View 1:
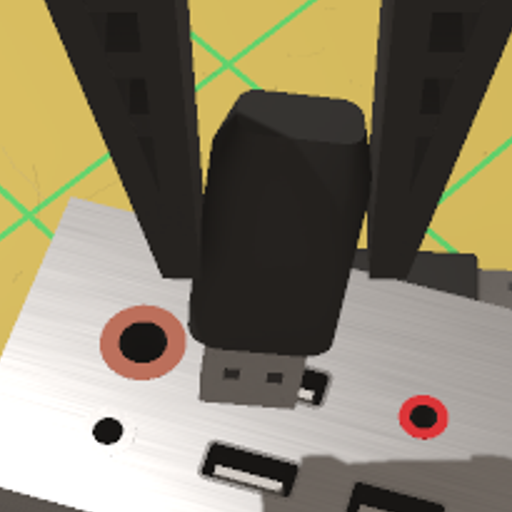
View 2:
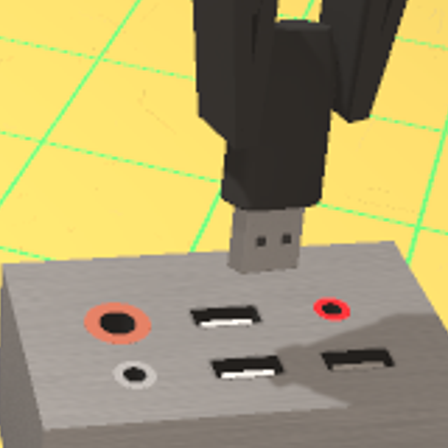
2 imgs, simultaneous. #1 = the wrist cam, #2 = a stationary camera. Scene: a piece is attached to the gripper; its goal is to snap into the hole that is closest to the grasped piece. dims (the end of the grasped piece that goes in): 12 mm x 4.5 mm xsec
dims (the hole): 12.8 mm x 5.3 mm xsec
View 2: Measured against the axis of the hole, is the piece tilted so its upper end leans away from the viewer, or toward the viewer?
Away

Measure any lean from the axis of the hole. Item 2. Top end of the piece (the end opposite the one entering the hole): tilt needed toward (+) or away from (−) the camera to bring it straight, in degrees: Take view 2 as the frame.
16.3°

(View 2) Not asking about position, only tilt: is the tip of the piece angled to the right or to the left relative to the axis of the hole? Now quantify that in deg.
1.6° right

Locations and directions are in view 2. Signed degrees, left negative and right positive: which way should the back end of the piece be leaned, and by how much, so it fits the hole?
+1.6°

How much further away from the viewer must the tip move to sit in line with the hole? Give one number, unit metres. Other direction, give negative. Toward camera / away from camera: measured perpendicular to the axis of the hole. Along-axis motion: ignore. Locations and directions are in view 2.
-0.0001

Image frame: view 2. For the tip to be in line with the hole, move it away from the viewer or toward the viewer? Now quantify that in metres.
0.0001 m toward

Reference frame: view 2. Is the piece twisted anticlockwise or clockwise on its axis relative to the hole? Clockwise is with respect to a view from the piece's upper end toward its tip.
Anticlockwise

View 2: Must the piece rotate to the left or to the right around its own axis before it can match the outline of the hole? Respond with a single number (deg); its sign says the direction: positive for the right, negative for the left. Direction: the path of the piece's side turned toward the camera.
-16.9

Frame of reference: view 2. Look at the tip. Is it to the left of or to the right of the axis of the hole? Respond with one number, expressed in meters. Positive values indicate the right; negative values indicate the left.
0.0000
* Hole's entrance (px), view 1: (250, 470)
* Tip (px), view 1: (247, 393)
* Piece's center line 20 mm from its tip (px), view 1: (269, 277)
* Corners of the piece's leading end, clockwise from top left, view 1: (199, 376), (294, 384), (294, 411), (198, 402)
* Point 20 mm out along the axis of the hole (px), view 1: (246, 401)
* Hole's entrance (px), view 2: (247, 367)
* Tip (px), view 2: (262, 267)
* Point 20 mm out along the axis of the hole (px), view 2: (260, 277)
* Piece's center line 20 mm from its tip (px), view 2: (275, 156)
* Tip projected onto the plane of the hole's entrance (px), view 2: (247, 367)
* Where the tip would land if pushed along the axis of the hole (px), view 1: (250, 470)
